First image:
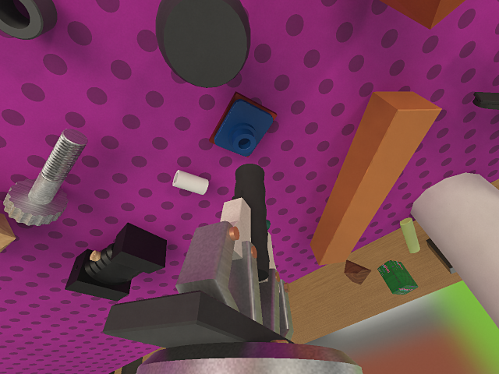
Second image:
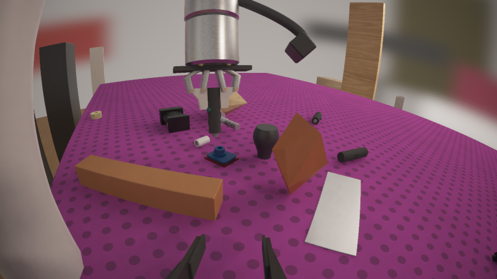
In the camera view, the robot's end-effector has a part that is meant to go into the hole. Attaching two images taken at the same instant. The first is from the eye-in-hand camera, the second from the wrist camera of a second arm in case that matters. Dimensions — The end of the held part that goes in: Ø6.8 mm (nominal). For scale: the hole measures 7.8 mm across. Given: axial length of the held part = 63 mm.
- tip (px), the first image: x=249, y=167
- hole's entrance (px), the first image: x=244, y=144
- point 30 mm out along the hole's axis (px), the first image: x=254, y=175
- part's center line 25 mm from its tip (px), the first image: x=249, y=202
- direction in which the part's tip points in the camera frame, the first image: [0.00, -0.75, 0.66]
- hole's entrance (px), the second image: x=219, y=147
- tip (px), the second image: x=215, y=136
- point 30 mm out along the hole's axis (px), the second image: x=219, y=126
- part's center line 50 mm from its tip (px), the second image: x=213, y=97
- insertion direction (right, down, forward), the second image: [-0.06, 0.92, 0.40]
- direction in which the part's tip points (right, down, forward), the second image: [0.03, 0.98, 0.21]
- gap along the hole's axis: 16 mm
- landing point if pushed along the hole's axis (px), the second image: x=215, y=147
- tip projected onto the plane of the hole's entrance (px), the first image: x=245, y=151
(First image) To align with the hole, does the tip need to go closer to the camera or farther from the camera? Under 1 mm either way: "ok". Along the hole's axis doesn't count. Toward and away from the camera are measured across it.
closer
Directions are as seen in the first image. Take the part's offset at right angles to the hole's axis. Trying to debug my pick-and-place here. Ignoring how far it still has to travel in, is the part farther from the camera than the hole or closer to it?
Farther
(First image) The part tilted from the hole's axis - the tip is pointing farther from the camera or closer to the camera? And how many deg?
closer, 3°
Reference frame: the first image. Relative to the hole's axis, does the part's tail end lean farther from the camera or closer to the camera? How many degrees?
farther, 3°
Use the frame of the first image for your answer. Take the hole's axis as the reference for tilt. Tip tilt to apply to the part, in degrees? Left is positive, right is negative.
+12°
